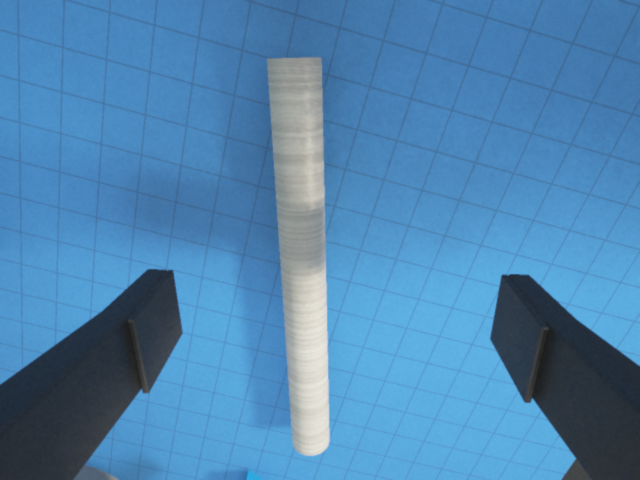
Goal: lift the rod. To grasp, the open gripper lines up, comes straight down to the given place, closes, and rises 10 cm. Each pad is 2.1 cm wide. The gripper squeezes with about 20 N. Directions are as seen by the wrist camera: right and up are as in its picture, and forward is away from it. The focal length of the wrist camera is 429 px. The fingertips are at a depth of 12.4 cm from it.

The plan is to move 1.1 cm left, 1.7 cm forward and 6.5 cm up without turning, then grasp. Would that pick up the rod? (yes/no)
yes

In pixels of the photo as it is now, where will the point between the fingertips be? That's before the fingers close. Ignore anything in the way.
(299, 99)
